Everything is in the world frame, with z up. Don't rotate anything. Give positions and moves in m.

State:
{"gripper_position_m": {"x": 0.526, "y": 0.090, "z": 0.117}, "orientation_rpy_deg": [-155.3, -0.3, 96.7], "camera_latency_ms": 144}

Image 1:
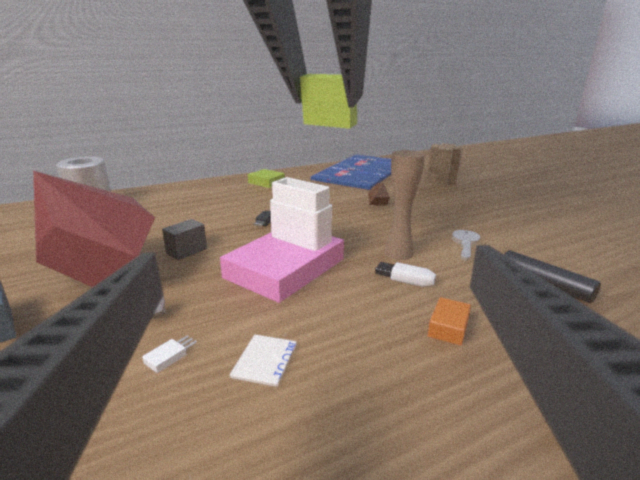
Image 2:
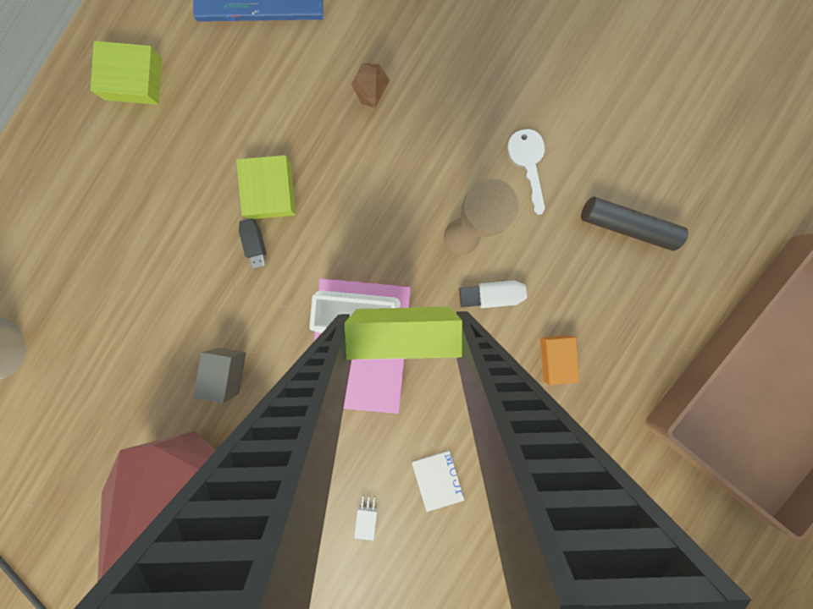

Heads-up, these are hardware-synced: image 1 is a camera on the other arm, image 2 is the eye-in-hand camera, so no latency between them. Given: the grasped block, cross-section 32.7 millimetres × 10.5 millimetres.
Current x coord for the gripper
0.526
